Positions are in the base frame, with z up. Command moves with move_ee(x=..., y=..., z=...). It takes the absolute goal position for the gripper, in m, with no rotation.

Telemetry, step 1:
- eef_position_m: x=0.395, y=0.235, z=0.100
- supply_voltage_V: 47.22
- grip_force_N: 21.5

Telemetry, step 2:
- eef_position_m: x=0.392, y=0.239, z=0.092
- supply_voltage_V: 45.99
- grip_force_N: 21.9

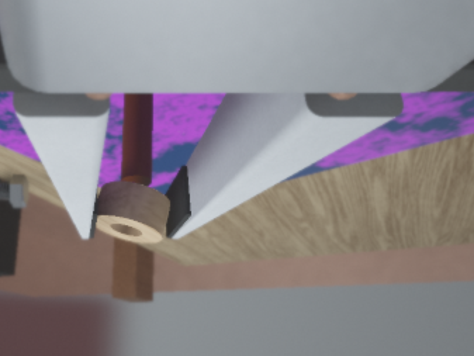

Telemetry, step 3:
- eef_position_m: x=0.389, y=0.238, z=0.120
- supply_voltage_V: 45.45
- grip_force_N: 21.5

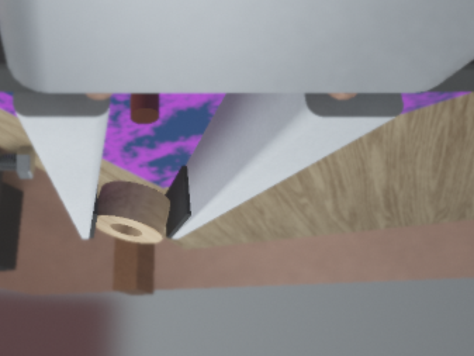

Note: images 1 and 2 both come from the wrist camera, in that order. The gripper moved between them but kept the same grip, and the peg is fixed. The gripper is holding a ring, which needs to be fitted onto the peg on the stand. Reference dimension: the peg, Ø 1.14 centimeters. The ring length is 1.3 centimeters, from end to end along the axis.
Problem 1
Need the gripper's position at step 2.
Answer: x=0.392, y=0.239, z=0.092
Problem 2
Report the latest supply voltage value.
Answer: 45.45 V
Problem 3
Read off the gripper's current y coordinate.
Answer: 0.238
